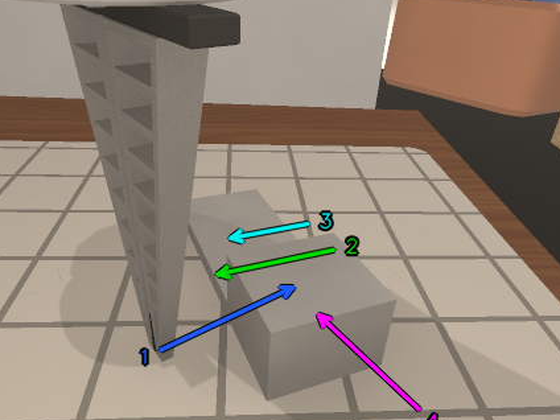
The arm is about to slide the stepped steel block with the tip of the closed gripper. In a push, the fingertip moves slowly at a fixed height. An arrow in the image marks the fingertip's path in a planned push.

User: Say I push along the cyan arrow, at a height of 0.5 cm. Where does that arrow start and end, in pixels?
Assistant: From [307, 223] to [230, 238]

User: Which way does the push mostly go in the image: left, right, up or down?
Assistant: left

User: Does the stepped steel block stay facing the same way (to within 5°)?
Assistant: No
